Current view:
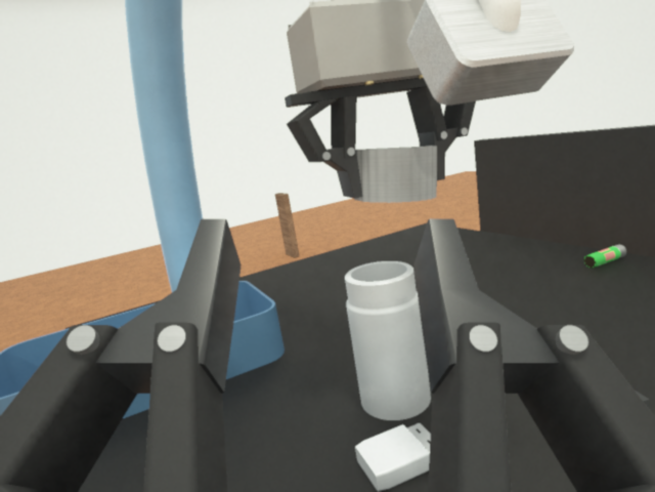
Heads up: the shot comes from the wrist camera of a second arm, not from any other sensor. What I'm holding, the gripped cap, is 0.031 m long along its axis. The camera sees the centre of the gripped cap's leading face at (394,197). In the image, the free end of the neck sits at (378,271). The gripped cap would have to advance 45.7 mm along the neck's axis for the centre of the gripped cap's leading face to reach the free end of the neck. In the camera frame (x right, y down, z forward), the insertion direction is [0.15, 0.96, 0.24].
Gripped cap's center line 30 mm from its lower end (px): (394,148)
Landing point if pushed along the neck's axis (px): (402,266)
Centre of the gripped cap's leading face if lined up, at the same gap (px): (369,202)

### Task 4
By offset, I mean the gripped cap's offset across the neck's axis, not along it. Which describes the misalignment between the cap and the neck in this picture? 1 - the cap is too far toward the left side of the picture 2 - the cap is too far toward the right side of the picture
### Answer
2

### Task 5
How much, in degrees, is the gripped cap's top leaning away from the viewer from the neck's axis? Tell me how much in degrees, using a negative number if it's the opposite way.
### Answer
2.3

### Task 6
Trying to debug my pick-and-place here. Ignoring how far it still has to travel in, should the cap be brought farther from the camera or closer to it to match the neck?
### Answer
Closer

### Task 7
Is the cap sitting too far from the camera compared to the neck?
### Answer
Yes

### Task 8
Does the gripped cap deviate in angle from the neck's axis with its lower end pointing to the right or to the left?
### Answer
Left

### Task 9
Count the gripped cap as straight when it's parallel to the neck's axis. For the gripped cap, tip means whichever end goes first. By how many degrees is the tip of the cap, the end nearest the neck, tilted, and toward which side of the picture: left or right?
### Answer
6.2° to the left
